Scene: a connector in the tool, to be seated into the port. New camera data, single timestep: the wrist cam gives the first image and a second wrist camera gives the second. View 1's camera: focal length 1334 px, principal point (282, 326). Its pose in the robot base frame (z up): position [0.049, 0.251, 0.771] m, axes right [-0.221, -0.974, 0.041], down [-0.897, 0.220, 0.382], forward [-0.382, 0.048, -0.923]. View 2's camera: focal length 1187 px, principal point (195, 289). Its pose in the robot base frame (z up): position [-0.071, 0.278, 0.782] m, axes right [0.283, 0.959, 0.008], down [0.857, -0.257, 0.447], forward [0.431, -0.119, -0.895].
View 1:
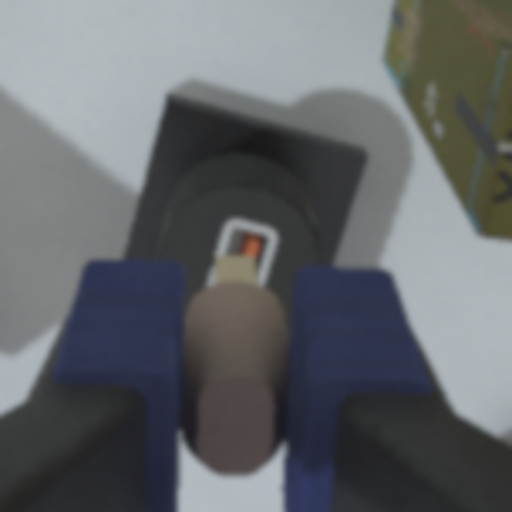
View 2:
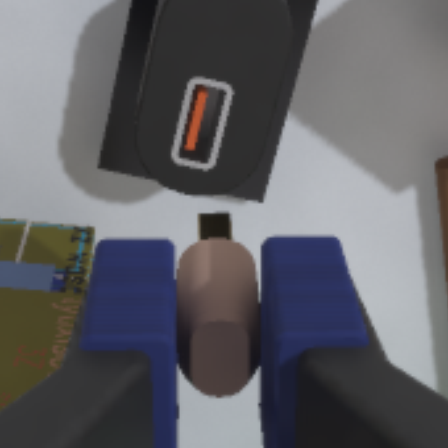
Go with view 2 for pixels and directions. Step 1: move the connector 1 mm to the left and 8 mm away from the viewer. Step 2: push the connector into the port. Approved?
Not yet. That move goes the wrong way. Turn the connector 14 degrees clockwise, as seen from its back end. Move the connector 1 mm to the left and 8 mm toward the viewer. Then slide it straight in.
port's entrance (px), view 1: (238, 273)
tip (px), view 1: (233, 306)
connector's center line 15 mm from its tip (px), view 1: (234, 361)
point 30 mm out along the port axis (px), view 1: (241, 364)
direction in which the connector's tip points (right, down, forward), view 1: [-0.04, -0.38, 0.92]
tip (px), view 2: (214, 252)
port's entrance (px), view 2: (201, 124)
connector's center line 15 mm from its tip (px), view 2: (217, 301)
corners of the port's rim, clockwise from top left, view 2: (194, 82), (227, 89), (208, 164), (177, 157)
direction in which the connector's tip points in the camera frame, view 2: [-0.01, -0.45, 0.89]
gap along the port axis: 32 mm
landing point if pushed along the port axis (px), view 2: (209, 170)
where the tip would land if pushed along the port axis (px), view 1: (231, 218)
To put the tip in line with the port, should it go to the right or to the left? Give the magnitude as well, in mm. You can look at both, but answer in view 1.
1 mm right
